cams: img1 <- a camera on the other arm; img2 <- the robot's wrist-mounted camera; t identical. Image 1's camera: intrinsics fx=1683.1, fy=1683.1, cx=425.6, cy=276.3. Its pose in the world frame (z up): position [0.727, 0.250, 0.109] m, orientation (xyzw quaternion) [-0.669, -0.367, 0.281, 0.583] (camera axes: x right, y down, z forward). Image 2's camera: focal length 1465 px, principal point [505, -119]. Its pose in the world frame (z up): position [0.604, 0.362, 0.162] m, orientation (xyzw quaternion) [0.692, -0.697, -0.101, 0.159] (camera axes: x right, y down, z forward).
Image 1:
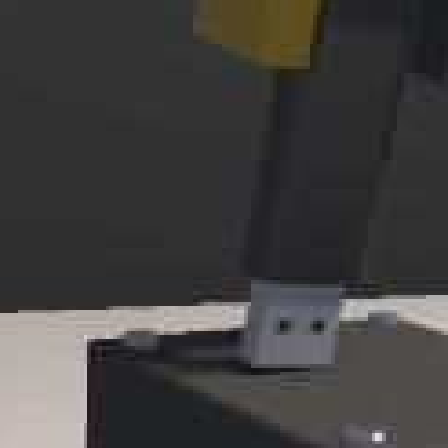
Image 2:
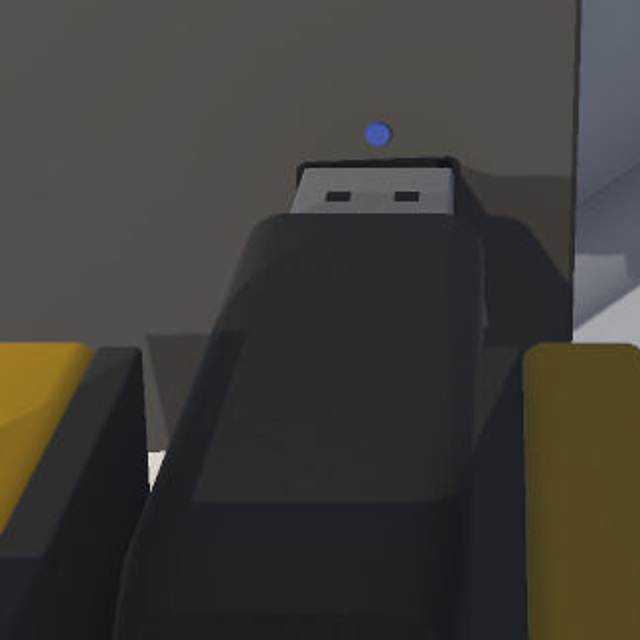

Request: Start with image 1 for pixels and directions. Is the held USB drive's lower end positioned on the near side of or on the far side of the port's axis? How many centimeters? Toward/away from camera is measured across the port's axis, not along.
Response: Near side, 0.03 cm
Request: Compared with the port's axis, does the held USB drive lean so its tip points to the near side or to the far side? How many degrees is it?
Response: Far side, 5 degrees
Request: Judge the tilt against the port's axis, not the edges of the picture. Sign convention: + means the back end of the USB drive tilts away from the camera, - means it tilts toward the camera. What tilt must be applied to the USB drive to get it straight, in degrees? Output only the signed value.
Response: +5
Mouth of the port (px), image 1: [283, 367]
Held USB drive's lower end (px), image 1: [284, 361]
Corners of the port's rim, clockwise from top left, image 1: [231, 367], [313, 360], [333, 367], [251, 376]
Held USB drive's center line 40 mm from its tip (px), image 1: [342, 68]
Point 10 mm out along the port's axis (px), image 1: [286, 294]
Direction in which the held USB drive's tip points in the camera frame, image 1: [-0.21, 0.95, 0.24]
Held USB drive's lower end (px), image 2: [379, 192]
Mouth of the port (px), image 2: [379, 189]
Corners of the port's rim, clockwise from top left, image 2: [299, 165], [456, 159], [456, 213], [302, 220]
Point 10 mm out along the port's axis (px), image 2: [379, 263]
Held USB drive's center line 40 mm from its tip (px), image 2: [317, 501]
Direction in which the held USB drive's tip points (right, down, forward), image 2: [0.00, -0.21, 0.98]
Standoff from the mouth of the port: 0.09 cm
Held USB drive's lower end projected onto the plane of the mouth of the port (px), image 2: [379, 186]
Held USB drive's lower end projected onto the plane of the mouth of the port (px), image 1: [284, 368]
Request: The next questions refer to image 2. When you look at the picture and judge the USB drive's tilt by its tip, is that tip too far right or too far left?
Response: The tip is too far right.
